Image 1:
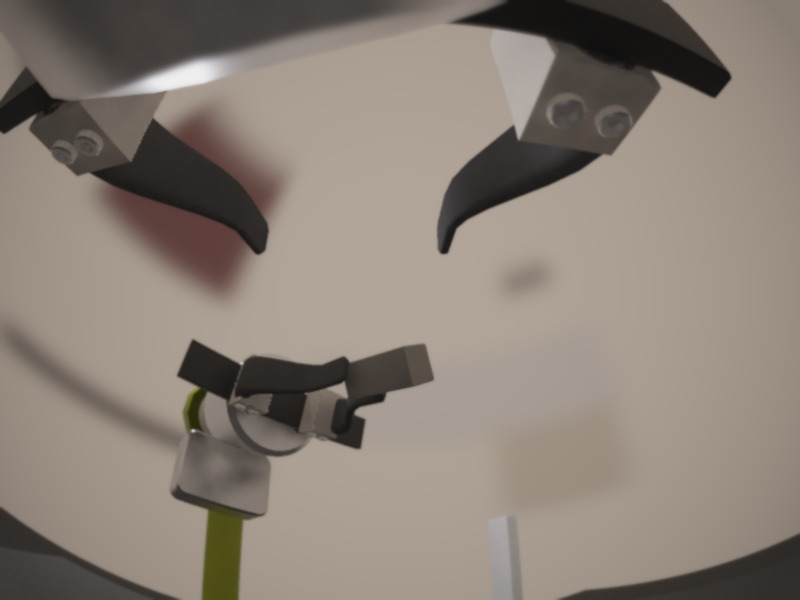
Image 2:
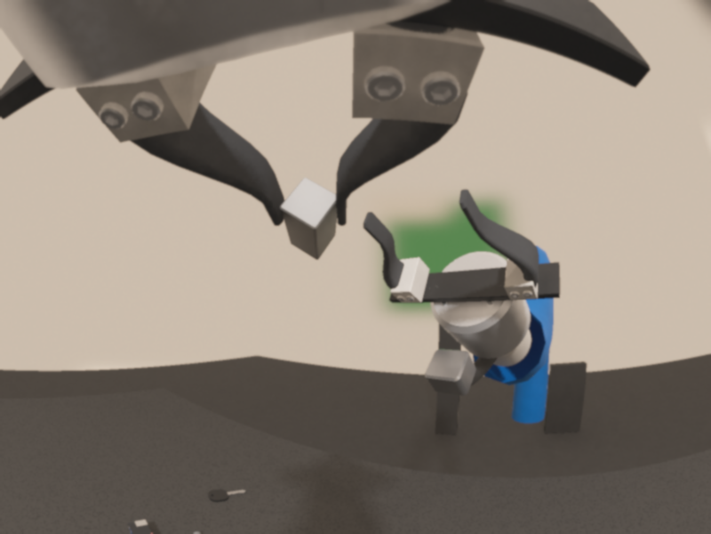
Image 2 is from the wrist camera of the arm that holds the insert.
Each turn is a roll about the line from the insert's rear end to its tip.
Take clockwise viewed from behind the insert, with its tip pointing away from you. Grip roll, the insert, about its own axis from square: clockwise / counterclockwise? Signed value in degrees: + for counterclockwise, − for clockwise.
-31

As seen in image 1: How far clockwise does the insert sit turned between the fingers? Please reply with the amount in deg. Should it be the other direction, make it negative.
-31

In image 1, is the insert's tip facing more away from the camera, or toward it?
toward

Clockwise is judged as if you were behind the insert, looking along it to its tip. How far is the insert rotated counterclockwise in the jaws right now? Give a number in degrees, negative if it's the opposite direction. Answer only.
-31
